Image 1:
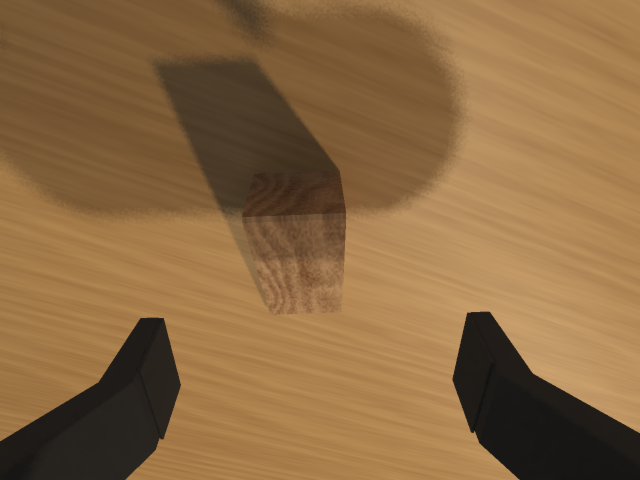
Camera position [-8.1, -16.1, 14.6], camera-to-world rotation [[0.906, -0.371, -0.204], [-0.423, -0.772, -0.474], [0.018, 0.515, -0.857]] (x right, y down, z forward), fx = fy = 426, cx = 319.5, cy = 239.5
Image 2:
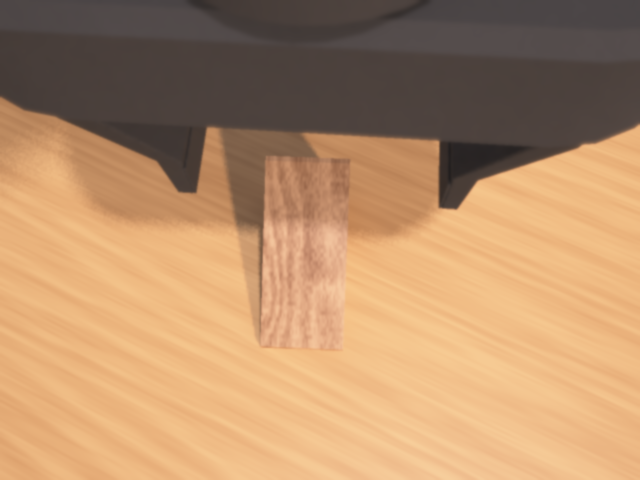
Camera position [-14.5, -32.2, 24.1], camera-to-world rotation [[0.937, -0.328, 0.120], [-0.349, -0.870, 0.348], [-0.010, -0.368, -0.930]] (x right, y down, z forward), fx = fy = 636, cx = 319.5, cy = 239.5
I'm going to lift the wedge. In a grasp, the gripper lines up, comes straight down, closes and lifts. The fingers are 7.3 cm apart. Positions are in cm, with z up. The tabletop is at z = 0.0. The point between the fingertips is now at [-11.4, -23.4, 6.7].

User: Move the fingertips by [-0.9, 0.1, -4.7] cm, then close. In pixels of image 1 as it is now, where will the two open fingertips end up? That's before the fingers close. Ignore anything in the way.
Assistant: [187, 260] and [394, 257]

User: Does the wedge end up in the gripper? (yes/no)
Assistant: yes

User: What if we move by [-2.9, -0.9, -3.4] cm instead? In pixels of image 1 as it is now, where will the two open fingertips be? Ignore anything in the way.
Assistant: [146, 325] and [357, 321]
